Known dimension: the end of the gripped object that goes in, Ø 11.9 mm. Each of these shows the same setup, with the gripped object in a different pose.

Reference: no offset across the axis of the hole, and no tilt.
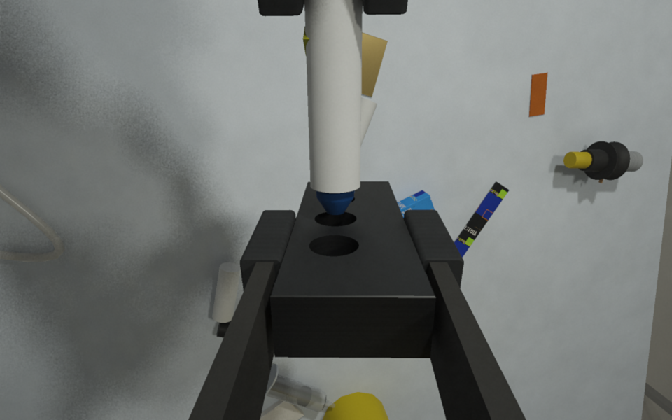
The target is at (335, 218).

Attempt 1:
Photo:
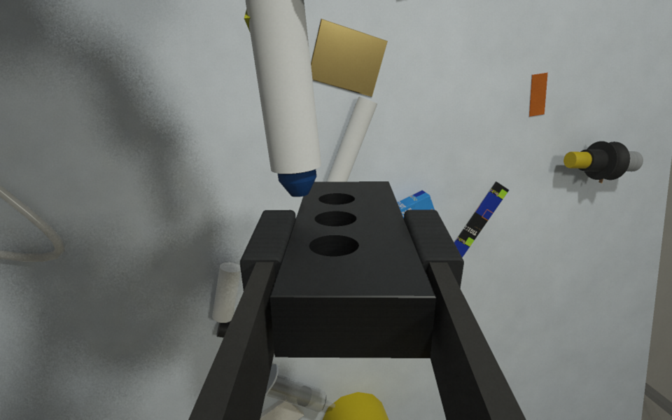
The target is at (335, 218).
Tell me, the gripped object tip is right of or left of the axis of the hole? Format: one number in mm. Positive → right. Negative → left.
-11

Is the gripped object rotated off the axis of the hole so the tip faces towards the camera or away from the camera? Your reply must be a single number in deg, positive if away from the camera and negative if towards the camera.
-1

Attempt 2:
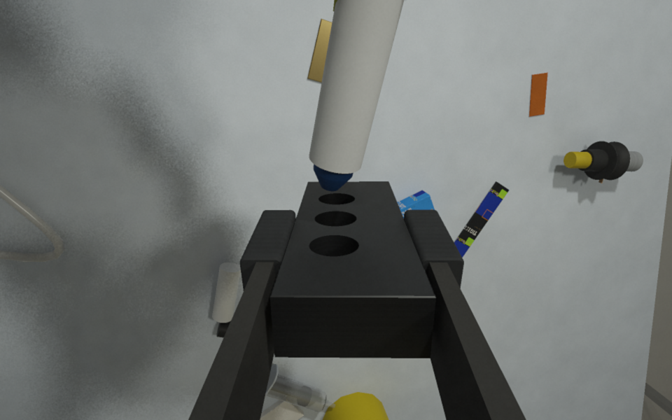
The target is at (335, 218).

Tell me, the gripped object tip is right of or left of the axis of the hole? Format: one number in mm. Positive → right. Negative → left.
-2

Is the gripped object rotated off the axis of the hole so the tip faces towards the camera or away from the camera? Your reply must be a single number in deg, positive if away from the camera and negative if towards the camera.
13
